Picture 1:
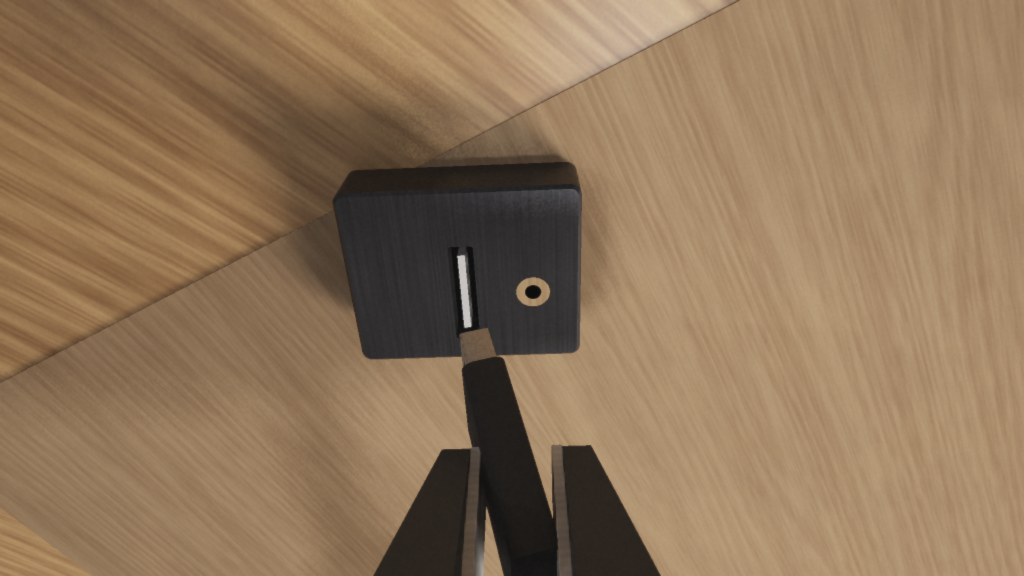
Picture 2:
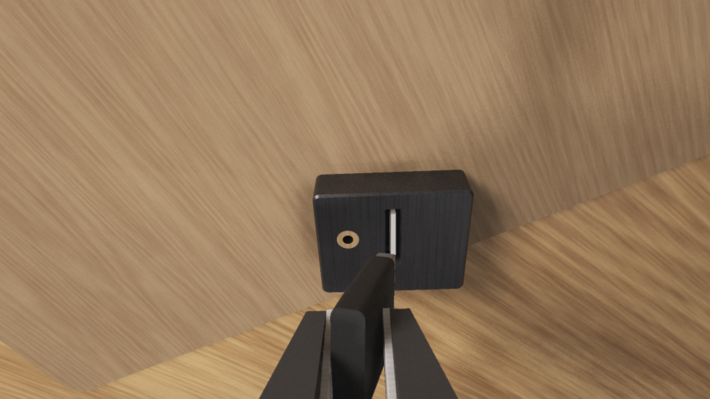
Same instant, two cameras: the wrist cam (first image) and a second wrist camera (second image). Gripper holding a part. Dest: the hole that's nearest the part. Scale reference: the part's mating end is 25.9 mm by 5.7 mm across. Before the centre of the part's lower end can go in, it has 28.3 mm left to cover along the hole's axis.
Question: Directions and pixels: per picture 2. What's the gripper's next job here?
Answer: Swing the part's tail end 13° right and 22° to the far side, pivoting on its tip. Shift the part 4.3 mm right and 0.7 mm to the far side. Then guide it straight in.
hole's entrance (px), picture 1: (464, 294)
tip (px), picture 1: (476, 365)
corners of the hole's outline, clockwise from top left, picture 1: (446, 247), (472, 246), (480, 337), (456, 338)
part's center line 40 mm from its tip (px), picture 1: (528, 557)
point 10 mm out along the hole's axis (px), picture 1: (461, 316)
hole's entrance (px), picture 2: (393, 238)
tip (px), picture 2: (385, 291)
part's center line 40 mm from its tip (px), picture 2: (351, 358)
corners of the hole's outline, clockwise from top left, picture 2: (384, 209), (402, 208), (401, 264), (385, 265)
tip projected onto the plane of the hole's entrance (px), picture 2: (381, 237)
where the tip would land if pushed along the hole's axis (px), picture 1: (482, 295)
